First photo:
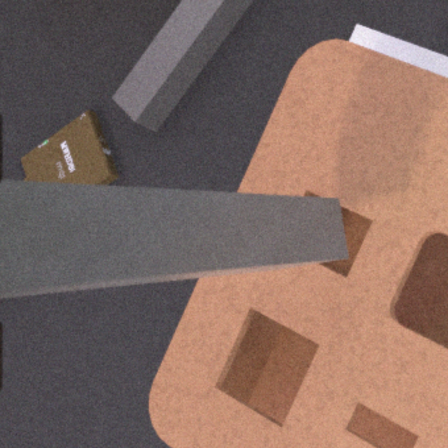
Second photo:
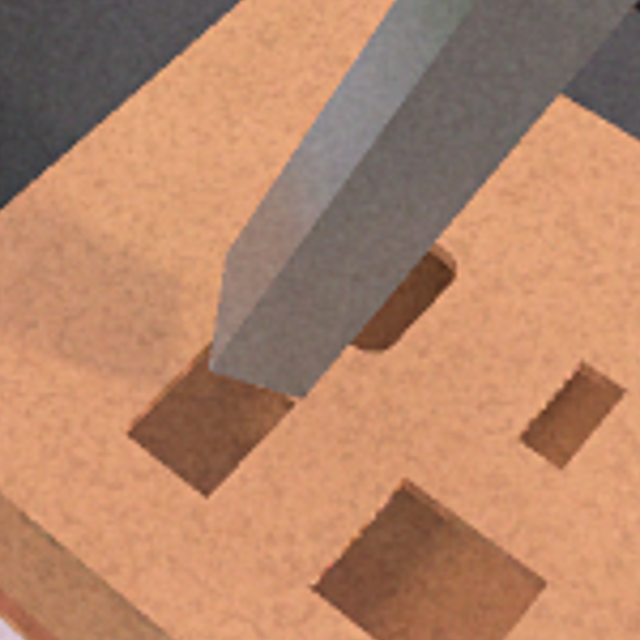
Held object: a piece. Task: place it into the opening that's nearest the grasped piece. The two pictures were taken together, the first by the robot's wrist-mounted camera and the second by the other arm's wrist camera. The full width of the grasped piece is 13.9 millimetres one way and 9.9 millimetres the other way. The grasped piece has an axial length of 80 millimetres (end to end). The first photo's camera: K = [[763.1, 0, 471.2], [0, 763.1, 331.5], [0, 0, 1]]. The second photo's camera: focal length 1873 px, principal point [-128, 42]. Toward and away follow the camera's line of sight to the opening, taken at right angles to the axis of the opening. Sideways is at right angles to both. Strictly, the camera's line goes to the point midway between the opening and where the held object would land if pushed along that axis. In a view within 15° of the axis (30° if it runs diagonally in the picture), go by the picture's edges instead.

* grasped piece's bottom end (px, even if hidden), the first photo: [309, 234]
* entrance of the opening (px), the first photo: [326, 233]
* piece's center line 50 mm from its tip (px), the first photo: [54, 242]
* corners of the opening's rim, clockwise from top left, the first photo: [306, 189], [372, 220], [346, 278], [281, 245]
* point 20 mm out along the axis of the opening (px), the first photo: [263, 207]
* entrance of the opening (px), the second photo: [209, 417]
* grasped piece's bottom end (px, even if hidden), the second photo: [261, 328]
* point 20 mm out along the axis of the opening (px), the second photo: [230, 312]
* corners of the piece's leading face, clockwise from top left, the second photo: [228, 263], [308, 288], [295, 395], [212, 369]
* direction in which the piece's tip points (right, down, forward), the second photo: [-0.17, 0.58, 0.80]
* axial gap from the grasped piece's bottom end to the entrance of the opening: 12.6 mm
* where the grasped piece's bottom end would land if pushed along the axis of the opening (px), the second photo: [246, 393]
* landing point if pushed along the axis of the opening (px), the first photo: [345, 249]
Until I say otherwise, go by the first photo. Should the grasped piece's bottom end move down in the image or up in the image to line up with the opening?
up
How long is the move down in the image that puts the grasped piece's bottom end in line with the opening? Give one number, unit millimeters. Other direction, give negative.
-1.3
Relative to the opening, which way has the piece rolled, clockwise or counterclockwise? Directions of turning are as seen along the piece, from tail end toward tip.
counterclockwise
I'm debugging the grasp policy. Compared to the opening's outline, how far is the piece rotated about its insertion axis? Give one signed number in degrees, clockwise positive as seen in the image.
-31°
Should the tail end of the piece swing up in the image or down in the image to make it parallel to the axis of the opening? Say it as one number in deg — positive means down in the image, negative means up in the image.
-12
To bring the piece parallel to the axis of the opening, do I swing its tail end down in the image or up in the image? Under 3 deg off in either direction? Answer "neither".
up
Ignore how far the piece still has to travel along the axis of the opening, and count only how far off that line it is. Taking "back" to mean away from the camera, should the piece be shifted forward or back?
back
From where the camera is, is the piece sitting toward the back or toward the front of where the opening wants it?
front
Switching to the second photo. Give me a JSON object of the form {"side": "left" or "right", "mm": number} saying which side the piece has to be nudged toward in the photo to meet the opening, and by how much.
{"side": "left", "mm": 3.3}
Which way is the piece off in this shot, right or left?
It's off to the right.
